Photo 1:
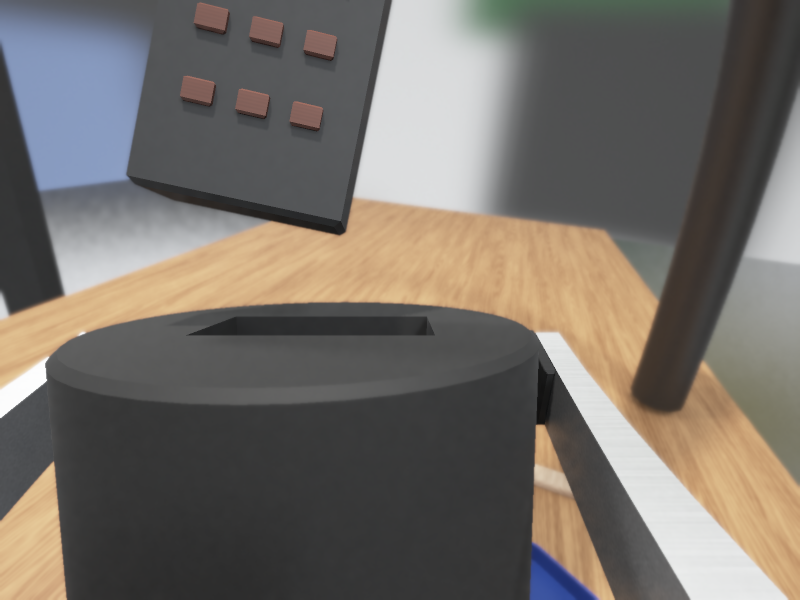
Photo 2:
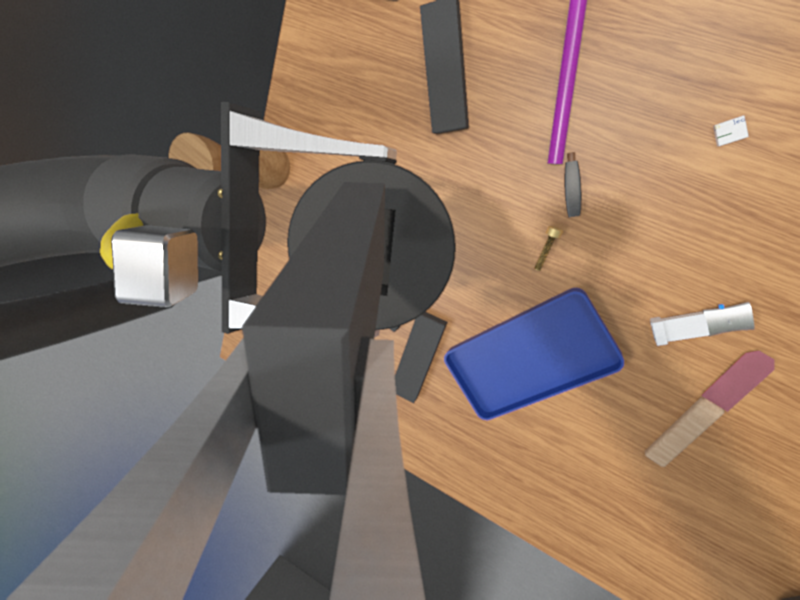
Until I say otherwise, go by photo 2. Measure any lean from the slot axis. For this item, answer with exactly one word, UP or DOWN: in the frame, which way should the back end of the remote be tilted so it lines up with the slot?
UP
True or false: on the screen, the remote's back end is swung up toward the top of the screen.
False
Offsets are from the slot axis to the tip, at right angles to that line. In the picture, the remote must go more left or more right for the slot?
More left
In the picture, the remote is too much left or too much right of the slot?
Too much right
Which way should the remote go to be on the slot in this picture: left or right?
left
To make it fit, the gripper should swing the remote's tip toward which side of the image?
Right
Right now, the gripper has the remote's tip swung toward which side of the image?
Left
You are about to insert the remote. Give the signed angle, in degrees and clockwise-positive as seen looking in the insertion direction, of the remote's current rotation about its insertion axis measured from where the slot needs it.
-4°
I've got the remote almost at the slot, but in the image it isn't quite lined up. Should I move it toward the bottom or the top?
bottom
